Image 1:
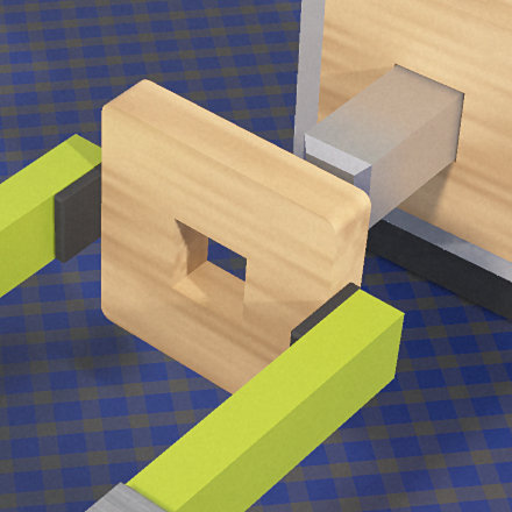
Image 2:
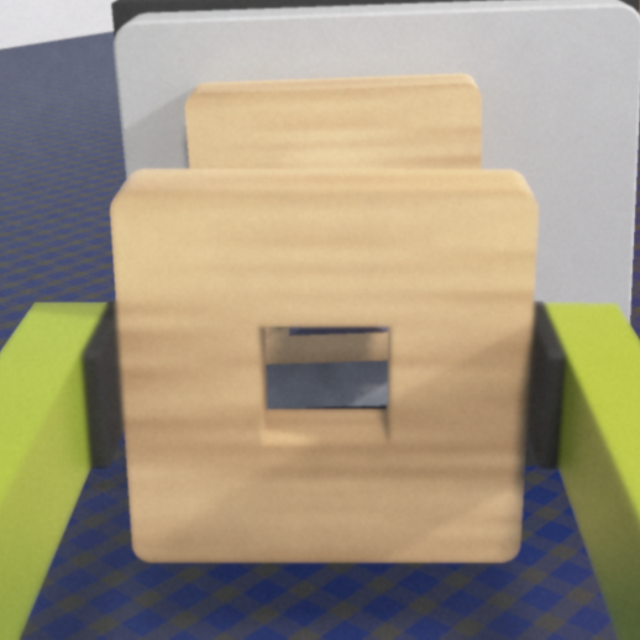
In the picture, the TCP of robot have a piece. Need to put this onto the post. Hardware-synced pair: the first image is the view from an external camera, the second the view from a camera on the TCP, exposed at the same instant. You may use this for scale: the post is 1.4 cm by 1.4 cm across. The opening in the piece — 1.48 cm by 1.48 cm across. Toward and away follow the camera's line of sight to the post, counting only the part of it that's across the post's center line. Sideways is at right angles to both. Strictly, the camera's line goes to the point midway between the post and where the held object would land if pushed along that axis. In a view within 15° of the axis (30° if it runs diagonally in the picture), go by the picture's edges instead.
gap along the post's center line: 21.6 mm
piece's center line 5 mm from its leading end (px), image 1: (224, 260)
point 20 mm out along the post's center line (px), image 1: (255, 244)
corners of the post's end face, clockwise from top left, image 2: (298, 259), (371, 257), (373, 325), (302, 327)
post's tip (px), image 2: (336, 292)

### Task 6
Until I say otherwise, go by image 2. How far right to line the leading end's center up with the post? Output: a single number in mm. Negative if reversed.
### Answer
1.0

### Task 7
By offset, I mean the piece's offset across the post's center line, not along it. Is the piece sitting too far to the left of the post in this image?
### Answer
Yes
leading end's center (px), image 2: (326, 354)
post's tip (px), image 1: (328, 187)
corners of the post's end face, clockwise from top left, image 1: (306, 152), (354, 175), (350, 222), (303, 199)
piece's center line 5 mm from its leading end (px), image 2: (326, 371)
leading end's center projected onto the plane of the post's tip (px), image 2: (329, 291)
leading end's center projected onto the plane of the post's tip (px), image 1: (323, 184)

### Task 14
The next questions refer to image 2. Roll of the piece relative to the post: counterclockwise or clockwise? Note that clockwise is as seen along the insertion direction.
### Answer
clockwise

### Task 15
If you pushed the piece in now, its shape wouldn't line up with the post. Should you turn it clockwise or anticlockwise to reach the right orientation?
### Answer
Turn it anticlockwise.
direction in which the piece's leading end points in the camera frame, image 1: [0.67, -0.52, 0.53]
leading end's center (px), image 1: (244, 245)
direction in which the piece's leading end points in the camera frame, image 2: [0.00, -0.32, 0.95]
